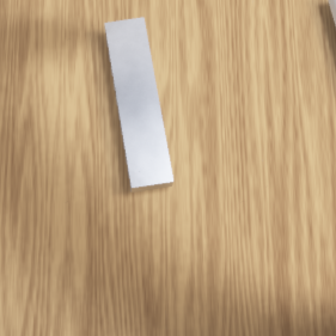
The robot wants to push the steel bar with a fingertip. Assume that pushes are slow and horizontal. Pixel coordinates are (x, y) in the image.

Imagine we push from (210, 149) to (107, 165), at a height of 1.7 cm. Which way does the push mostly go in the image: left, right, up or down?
left

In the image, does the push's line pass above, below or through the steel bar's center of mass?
Below it

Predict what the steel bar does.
It slides, and turns clockwise by about 35° (seen from above).
